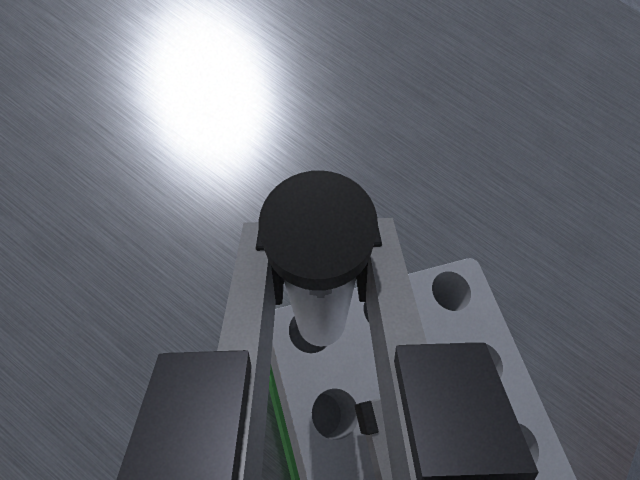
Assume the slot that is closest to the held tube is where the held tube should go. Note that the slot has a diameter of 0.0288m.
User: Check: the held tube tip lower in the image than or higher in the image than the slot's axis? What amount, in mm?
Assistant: lower, 4 mm
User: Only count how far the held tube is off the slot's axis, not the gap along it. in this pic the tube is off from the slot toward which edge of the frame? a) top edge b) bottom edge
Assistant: b
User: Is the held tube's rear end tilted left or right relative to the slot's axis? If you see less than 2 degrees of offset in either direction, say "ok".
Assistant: left
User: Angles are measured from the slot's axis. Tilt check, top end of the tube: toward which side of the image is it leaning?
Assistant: Left
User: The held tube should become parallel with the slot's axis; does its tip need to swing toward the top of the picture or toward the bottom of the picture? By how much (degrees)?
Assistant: down, 1 degree
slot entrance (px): (311, 330)
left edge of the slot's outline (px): (288, 329)
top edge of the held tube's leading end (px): (321, 301)
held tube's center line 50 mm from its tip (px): (320, 299)
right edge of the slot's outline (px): (332, 331)
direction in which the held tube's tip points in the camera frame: [0.01, 0.38, 0.93]
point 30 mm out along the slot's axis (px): (317, 320)
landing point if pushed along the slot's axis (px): (310, 337)
